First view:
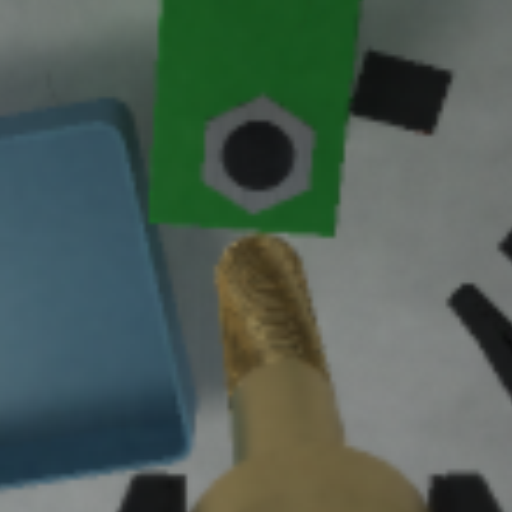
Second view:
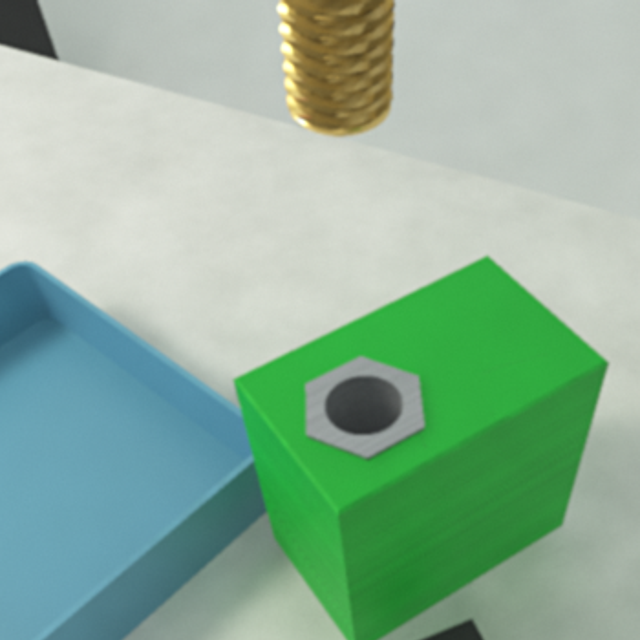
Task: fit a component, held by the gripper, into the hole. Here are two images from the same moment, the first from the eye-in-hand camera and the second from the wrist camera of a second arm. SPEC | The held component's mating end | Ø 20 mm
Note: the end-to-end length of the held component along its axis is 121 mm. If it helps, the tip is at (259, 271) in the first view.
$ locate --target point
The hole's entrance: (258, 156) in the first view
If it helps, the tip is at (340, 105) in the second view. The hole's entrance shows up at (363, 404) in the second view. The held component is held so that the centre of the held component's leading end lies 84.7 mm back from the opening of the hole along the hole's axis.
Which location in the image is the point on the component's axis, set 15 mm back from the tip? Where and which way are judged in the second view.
(337, 23)
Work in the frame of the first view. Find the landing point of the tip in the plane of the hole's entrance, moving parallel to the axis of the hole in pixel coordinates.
(259, 159)
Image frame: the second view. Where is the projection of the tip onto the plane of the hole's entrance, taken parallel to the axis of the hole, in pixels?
(361, 407)
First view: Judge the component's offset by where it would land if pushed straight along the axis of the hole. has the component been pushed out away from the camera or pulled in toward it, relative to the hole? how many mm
pushed out away from the camera, 1.0 mm
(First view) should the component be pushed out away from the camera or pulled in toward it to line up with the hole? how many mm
pulled in toward the camera, 1.0 mm
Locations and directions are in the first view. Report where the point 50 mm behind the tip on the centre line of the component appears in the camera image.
(276, 373)
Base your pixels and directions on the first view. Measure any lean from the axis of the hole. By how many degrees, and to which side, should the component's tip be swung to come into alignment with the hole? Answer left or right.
4 degrees, right
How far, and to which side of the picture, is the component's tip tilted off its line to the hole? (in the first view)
4° to the left
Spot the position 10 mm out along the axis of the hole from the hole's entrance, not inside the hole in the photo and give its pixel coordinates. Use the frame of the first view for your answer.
(258, 166)
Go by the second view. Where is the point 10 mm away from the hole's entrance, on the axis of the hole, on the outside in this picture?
(362, 379)
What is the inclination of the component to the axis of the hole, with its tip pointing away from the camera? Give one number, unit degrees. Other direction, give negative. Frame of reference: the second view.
3
